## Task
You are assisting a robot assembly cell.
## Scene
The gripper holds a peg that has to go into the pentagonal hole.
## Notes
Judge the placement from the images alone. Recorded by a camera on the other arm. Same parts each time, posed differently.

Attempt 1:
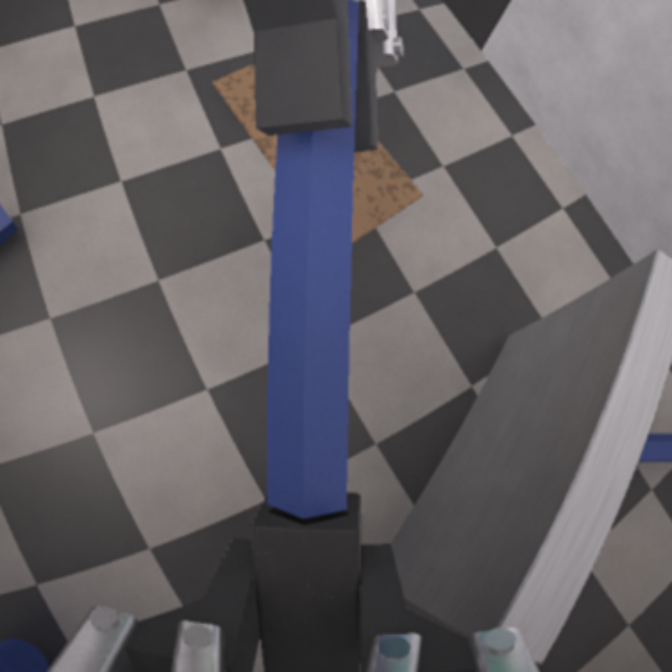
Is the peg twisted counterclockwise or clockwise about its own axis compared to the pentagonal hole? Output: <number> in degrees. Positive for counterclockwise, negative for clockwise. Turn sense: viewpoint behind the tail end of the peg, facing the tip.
-1

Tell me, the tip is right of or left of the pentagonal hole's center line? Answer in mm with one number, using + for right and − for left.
-0.1

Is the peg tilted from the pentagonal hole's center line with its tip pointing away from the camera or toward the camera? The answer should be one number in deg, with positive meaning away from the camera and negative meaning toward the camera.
1

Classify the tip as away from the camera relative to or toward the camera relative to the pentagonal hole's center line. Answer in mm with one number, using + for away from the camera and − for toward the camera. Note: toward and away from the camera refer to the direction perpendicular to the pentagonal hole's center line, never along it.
-0.1

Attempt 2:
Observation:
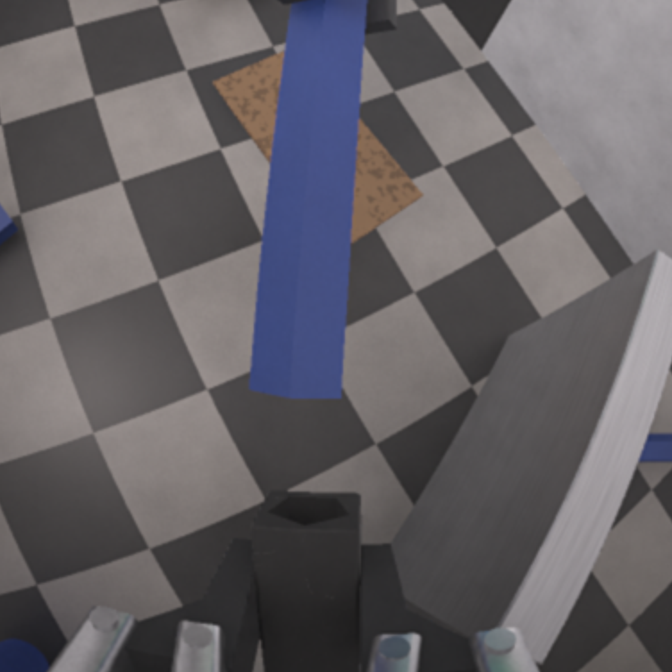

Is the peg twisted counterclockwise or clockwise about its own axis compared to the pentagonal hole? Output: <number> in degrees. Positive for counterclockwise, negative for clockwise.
-1

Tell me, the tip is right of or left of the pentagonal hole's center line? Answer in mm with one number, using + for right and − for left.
-1.5

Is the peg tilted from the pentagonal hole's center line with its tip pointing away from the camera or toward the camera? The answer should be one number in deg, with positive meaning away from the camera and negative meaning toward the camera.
-6

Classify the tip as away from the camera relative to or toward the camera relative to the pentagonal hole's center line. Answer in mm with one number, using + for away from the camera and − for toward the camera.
-13.2

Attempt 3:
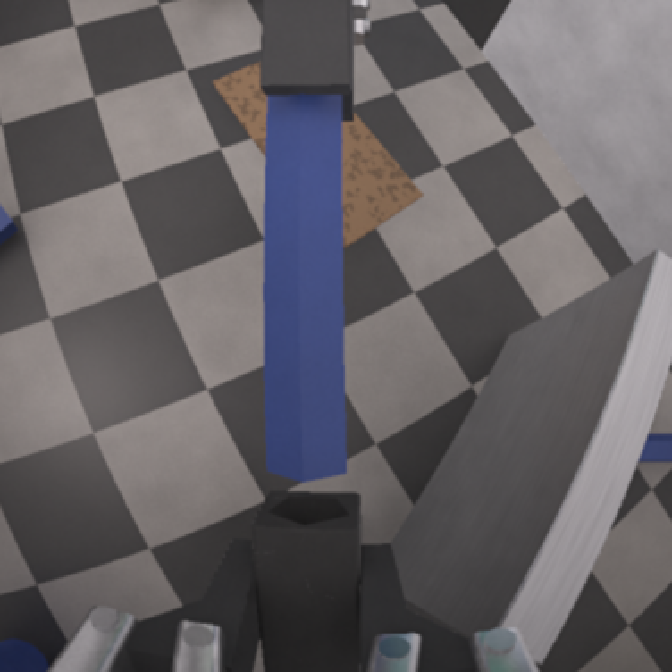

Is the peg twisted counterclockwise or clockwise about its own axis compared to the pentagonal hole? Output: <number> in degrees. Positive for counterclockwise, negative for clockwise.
0

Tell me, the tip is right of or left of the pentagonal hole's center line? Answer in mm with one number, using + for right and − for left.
0.0

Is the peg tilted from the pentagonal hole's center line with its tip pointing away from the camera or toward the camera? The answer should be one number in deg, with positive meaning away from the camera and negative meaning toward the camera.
0

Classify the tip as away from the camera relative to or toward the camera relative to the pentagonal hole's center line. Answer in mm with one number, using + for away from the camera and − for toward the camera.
0.0

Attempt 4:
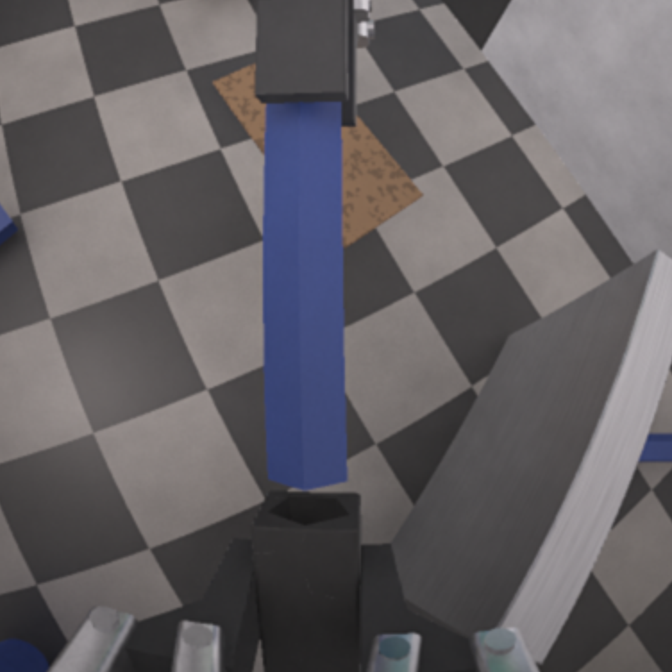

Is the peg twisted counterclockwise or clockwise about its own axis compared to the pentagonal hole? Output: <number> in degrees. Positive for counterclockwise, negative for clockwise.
0

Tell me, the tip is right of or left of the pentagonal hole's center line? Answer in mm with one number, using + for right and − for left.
0.1

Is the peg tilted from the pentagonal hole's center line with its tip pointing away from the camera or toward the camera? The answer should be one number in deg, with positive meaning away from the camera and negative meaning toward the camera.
1

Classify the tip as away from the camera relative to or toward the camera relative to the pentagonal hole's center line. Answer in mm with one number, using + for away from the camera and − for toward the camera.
0.2
